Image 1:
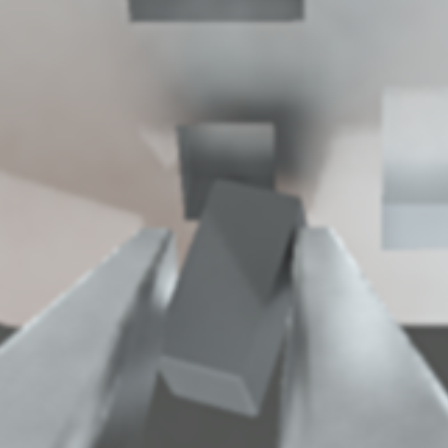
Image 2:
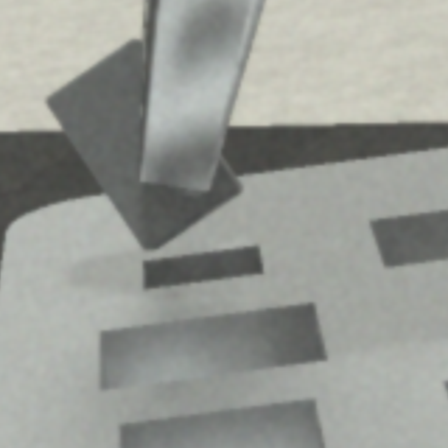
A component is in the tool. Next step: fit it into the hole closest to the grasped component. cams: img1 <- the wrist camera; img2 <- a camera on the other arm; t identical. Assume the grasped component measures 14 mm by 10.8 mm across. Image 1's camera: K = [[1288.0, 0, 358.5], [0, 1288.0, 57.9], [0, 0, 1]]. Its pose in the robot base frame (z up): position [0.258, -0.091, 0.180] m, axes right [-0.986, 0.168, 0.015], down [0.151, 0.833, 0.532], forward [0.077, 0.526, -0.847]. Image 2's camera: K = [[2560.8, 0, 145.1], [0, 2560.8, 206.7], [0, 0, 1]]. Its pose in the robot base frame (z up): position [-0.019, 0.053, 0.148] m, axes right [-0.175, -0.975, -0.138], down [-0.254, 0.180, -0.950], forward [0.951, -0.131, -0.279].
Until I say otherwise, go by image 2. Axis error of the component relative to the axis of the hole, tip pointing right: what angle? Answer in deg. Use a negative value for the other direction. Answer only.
26
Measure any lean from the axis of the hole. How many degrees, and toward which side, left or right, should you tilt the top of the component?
26 degrees, right
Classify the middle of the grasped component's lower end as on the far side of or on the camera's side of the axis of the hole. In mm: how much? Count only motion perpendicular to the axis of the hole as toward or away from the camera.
camera's side, 5.4 mm
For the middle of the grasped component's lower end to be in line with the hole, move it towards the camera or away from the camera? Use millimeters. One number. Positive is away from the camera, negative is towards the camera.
5.4
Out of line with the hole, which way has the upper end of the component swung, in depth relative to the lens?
Away from the lens
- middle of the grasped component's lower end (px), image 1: (267, 210)
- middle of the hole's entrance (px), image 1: (227, 173)
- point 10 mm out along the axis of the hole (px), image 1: (221, 223)
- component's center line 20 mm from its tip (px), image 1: (212, 364)
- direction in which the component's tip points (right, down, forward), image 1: [0.28, -0.83, 0.49]
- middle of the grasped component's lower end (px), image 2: (196, 221)
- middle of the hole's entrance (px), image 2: (202, 267)
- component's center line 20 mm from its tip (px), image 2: (107, 88)
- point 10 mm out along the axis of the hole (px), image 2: (191, 192)
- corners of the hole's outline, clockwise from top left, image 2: (142, 260), (259, 244), (264, 273), (143, 289)
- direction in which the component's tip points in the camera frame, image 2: [0.56, 0.83, -0.06]
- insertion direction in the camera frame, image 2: [0.14, 0.95, 0.28]
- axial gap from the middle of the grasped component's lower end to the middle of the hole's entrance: 7.8 mm
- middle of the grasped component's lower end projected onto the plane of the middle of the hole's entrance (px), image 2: (204, 279)
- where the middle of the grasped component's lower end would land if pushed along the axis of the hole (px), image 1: (269, 172)
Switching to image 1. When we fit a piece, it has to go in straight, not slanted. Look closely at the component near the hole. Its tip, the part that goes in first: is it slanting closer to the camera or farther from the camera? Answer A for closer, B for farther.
A
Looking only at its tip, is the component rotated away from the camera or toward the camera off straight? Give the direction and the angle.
Toward the camera, 29°
